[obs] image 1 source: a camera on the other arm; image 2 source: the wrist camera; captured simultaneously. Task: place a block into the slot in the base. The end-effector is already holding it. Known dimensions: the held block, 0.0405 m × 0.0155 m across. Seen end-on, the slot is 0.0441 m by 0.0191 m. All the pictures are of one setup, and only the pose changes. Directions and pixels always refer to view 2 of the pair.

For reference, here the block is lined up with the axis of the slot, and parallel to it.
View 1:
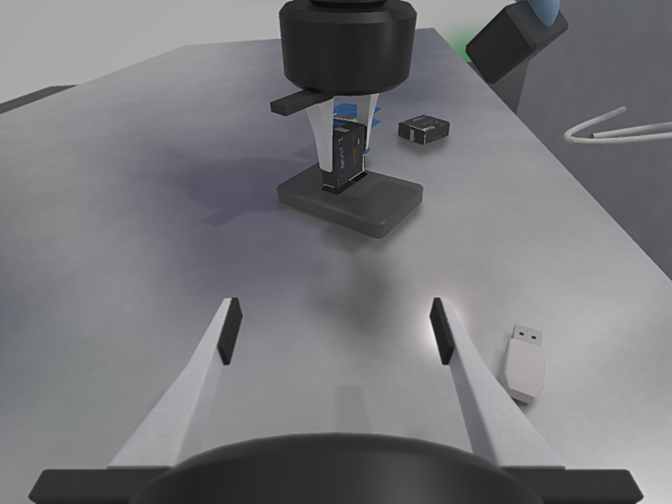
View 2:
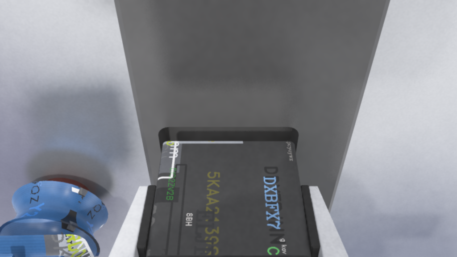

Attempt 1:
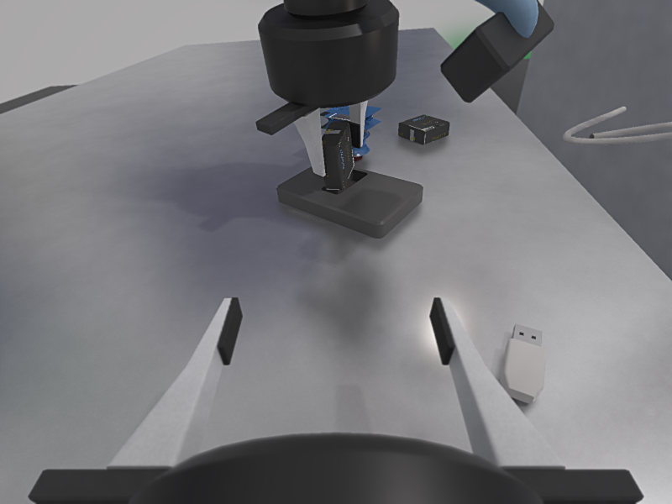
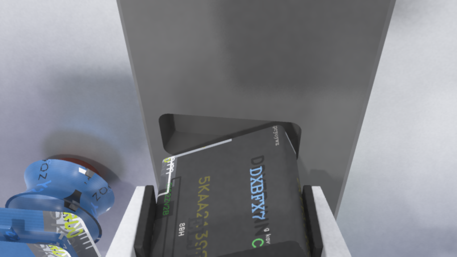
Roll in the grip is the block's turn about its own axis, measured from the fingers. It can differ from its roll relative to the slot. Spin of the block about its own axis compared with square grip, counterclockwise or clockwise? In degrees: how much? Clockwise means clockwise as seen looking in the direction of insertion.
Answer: 23° counterclockwise
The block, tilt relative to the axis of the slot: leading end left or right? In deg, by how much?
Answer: 7° left
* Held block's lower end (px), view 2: (228, 157)

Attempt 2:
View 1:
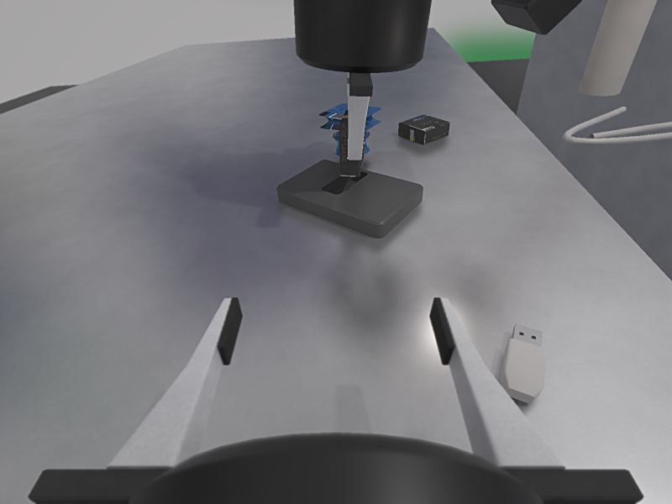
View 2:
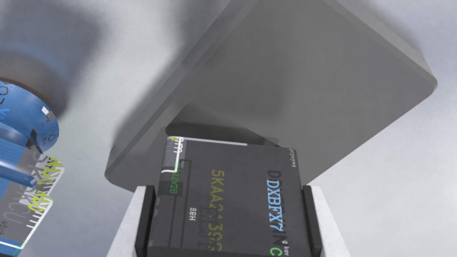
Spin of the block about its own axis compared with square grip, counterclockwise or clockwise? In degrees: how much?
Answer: 7° clockwise
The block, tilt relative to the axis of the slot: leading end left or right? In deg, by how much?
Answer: 1° right
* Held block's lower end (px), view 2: (229, 159)

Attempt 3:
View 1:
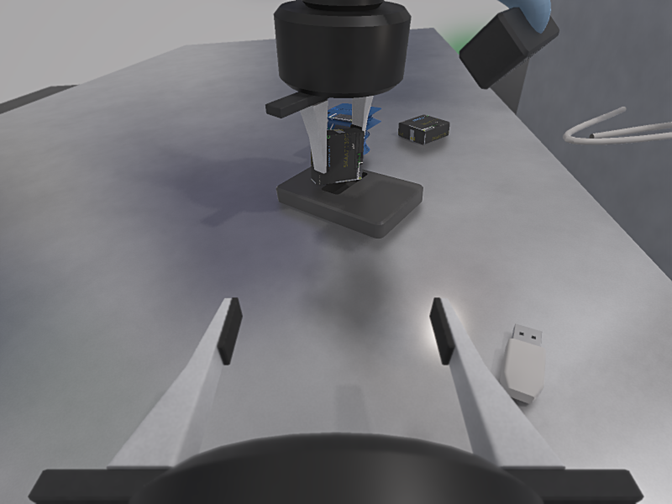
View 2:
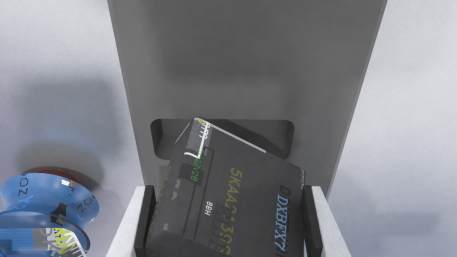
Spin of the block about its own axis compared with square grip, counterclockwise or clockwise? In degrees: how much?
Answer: 29° clockwise
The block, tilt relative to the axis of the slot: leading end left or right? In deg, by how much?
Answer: 8° right
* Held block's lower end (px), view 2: (240, 157)

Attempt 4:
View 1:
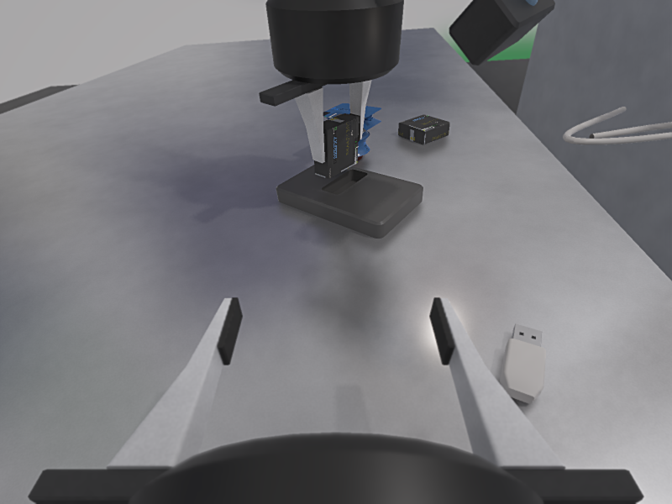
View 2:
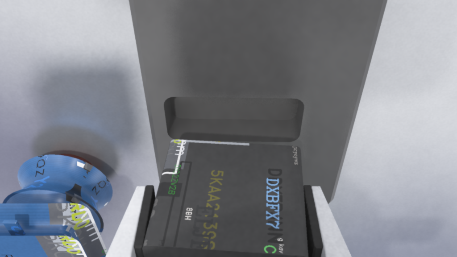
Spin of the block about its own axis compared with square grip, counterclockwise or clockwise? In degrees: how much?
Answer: 0°
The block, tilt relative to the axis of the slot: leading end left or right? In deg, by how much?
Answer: 3° right
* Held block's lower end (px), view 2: (234, 160)
